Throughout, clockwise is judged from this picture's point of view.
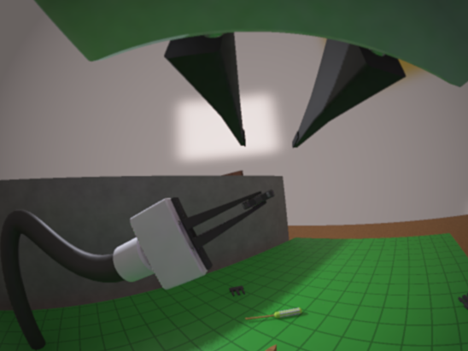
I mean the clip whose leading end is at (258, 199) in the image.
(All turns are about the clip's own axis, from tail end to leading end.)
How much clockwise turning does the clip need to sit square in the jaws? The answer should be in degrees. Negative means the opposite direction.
-2
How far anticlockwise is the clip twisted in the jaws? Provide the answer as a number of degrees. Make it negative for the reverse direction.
-2
